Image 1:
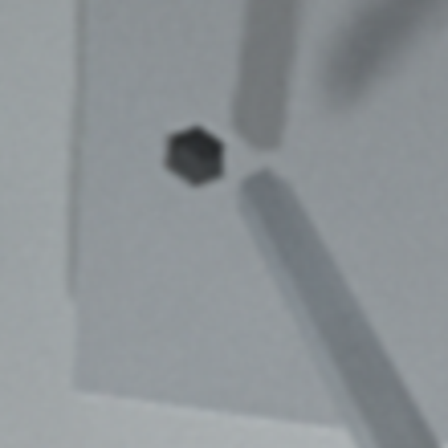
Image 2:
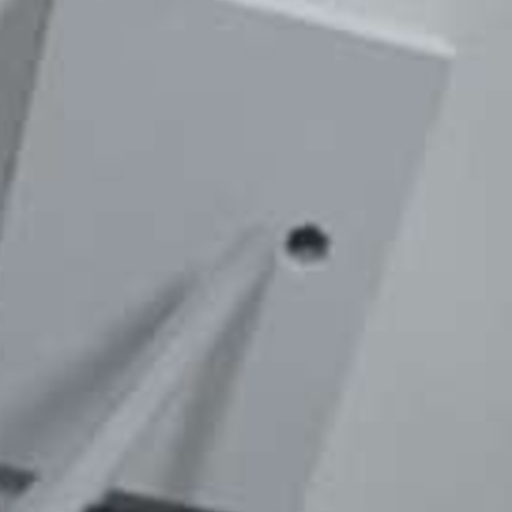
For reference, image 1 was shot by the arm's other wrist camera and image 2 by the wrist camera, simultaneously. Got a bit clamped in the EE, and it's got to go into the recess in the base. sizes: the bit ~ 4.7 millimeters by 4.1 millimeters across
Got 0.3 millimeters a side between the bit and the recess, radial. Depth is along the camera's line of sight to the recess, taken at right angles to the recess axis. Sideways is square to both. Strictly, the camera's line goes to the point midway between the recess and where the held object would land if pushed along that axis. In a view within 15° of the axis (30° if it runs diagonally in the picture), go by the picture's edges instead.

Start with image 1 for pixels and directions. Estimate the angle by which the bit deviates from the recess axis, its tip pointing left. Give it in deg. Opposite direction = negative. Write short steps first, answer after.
Tip at [262, 193]
30 mm back along its center line: [347, 353]
If it were straight, that would be at [206, 348]
The difference has a component of 132.6 px right
At about 14.82 px/mm, that's 132.6 / 14.82 = 8.9 mm
Its tail end leans asin(8.9 / 30) = 17° that way, so its tip points left
So: +17
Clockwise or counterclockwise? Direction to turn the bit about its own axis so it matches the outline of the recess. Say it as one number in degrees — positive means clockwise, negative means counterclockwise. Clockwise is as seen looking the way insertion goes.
-1
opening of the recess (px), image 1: [196, 154]
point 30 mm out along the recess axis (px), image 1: [126, 296]
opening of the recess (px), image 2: [305, 247]
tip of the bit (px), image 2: [259, 242]
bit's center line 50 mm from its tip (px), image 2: [138, 400]
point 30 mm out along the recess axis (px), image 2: [347, 353]
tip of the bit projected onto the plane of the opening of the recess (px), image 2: [255, 228]
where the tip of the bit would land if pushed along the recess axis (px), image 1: [269, 174]
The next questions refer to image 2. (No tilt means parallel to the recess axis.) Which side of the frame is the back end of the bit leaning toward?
Left
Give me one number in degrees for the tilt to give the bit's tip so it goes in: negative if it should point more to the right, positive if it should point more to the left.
+15°
